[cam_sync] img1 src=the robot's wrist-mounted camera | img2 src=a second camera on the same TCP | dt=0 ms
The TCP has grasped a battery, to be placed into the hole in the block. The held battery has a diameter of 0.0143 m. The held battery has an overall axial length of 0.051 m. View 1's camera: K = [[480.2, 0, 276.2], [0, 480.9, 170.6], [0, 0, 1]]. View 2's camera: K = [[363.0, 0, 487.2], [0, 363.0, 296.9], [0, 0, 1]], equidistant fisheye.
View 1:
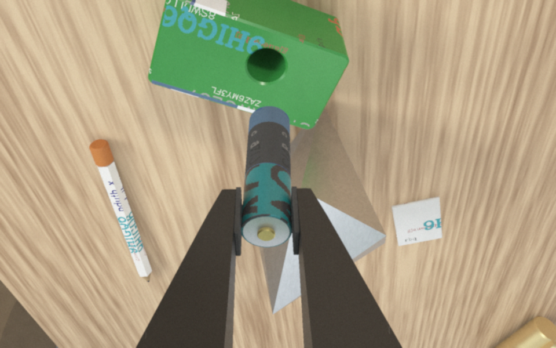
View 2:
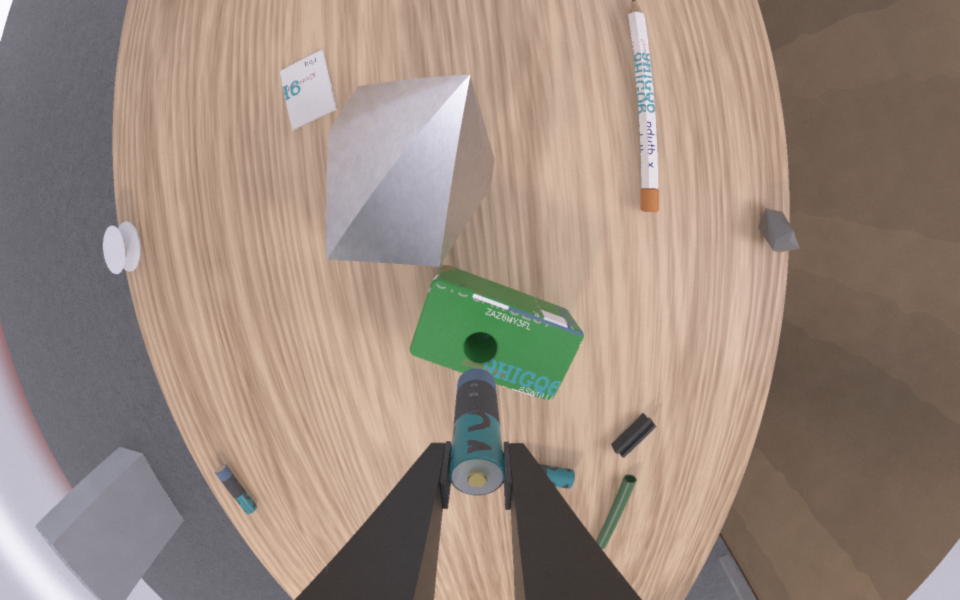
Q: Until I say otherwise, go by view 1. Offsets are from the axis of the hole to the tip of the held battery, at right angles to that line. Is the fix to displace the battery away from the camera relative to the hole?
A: No
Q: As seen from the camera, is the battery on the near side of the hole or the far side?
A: far
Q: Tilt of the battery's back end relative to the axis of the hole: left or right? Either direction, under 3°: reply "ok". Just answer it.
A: ok
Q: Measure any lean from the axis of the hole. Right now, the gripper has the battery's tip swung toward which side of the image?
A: Right
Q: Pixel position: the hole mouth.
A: (266,66)
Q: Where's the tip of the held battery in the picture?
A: (269,122)
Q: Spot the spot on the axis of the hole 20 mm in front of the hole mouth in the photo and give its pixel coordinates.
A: (266,94)
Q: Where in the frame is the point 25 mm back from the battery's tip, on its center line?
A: (268,170)
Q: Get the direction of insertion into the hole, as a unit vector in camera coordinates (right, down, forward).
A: [-0.02, -0.68, 0.73]
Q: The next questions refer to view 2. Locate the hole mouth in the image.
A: (480,348)
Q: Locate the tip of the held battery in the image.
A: (476,384)
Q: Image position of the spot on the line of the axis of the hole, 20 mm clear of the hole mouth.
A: (479,367)
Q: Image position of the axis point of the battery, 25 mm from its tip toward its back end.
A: (476,423)
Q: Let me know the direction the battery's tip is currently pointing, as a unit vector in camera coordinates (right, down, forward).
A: [-0.03, -0.26, 0.97]
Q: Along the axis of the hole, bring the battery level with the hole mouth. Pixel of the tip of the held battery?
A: (478,347)
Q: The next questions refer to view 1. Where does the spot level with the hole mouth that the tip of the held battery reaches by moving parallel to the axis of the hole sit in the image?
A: (268,68)
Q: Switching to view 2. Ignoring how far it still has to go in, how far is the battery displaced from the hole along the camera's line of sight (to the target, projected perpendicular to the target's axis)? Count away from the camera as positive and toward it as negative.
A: -0.8 mm
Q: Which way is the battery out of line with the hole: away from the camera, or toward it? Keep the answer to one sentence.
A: It is out of line toward the camera.
